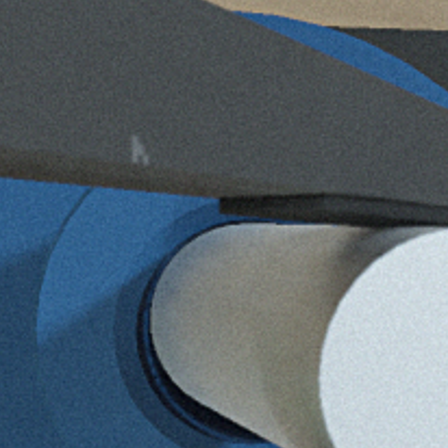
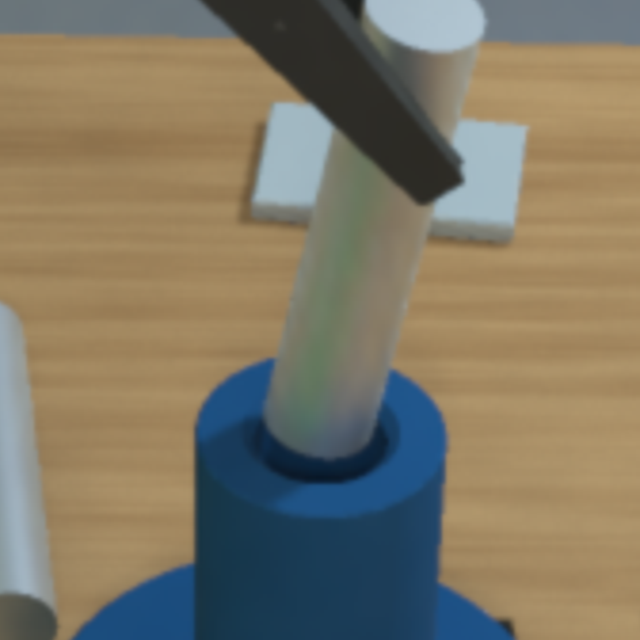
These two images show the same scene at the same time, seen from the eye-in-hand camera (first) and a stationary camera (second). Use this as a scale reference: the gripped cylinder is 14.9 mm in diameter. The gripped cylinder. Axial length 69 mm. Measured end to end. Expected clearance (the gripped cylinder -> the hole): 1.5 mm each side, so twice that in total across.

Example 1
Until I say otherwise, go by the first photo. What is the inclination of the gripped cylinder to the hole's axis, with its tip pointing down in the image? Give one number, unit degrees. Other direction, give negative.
-3
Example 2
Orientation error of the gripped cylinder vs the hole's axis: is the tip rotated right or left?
left
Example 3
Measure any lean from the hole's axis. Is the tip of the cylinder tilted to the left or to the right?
The tip is tilted to the left.
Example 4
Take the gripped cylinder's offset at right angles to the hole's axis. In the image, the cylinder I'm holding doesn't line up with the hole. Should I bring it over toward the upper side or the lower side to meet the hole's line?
lower
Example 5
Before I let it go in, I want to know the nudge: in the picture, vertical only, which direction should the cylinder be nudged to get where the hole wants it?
Down
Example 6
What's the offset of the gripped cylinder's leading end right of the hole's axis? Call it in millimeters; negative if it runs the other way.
-0.3
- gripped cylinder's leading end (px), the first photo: (247, 319)
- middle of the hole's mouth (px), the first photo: (251, 331)
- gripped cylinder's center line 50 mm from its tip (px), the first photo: (385, 356)
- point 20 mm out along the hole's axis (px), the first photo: (251, 328)
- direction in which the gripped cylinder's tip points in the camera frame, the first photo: [-0.30, -0.06, 0.95]
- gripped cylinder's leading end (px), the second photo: (318, 418)
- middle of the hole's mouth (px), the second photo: (321, 431)
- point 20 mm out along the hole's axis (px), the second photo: (325, 315)
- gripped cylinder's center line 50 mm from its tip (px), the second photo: (394, 131)
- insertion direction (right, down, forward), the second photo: [-0.05, 0.71, 0.70]
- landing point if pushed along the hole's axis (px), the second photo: (318, 426)
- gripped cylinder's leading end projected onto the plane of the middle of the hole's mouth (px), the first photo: (247, 319)
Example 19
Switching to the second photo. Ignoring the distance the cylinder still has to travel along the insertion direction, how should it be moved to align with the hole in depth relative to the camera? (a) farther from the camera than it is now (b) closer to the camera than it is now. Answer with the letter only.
b
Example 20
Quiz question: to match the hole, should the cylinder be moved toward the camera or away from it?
Toward it
